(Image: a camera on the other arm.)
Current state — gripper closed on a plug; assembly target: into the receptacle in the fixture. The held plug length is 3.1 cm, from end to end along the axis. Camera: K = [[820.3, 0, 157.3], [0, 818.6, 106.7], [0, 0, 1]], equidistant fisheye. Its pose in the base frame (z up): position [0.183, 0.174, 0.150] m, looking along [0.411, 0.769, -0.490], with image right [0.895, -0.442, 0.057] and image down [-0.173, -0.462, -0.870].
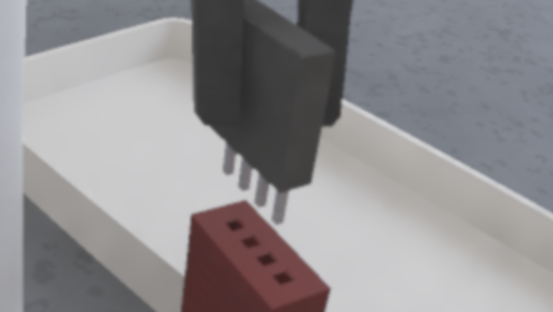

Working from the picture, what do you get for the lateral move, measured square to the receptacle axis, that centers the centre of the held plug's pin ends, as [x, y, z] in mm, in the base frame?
[-0.3, -4.4, 0.0]
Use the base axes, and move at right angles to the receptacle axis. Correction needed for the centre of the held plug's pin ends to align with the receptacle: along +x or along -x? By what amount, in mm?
0 mm
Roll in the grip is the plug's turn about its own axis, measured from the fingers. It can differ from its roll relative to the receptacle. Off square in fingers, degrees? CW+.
-23.3°
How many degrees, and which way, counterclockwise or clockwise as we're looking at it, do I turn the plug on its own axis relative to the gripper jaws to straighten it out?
23.3 degrees clockwise
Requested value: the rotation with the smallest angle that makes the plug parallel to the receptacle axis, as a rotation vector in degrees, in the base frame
[0, 0, 0]
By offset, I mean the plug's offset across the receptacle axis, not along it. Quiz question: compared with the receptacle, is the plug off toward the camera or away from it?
Away from it
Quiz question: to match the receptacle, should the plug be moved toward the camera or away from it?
Toward it
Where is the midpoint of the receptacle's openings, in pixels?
(258, 249)
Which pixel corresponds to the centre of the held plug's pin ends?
(251, 196)
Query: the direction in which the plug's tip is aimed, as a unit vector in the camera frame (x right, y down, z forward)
[-0.06, 0.87, 0.49]
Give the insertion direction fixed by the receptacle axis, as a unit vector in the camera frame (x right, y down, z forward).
[-0.06, 0.87, 0.49]
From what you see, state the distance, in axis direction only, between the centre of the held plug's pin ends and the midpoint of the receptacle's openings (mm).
8
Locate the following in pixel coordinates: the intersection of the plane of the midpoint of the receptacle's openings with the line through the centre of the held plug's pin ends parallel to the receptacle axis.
(246, 234)
